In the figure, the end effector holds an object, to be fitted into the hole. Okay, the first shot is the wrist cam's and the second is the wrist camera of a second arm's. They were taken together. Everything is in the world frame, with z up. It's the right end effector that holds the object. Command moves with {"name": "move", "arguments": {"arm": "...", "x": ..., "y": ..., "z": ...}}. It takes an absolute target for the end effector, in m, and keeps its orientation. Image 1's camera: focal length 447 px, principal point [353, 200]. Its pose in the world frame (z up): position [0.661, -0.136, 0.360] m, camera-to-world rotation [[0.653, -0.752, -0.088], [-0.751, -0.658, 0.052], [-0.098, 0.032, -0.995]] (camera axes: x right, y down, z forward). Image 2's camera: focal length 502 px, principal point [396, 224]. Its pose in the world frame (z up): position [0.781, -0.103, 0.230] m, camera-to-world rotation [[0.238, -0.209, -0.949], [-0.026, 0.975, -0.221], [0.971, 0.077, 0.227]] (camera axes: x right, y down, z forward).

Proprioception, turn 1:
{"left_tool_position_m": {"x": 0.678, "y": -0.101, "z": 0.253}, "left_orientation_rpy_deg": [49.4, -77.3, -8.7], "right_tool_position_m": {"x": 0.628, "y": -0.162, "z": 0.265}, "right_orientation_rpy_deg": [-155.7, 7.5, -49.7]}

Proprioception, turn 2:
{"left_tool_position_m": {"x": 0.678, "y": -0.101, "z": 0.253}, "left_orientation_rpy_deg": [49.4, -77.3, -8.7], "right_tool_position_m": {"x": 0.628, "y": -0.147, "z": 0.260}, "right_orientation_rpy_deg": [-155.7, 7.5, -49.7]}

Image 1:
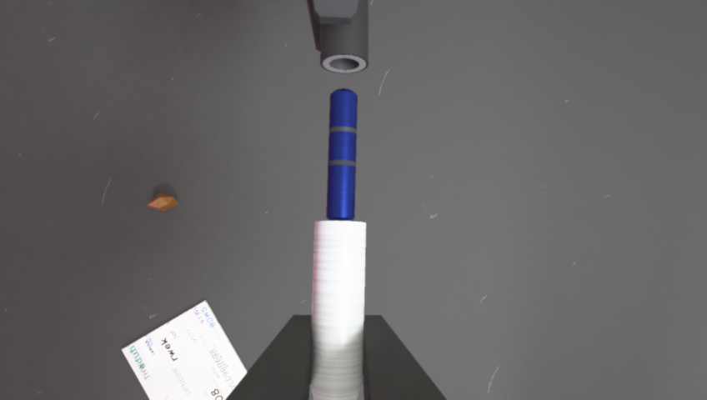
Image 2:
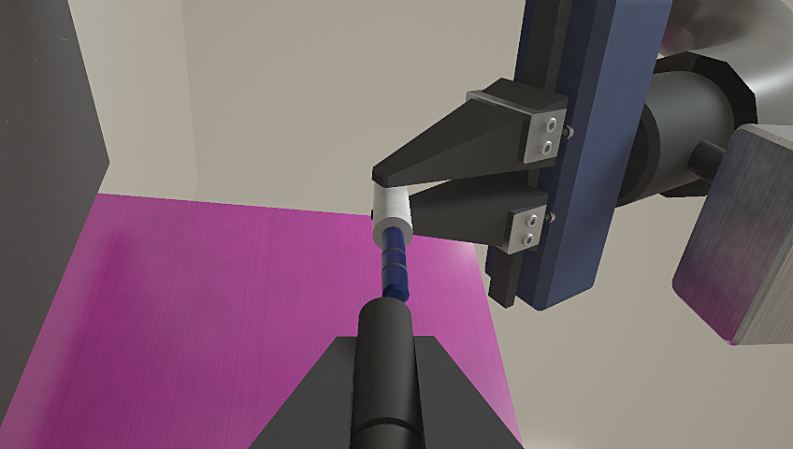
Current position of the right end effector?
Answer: {"x": 0.628, "y": -0.147, "z": 0.260}

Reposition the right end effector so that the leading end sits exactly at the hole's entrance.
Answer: {"name": "move", "arguments": {"arm": "right", "x": 0.633, "y": -0.142, "z": 0.257}}

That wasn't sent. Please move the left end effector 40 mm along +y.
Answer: {"name": "move", "arguments": {"arm": "left", "x": 0.678, "y": -0.061, "z": 0.253}}
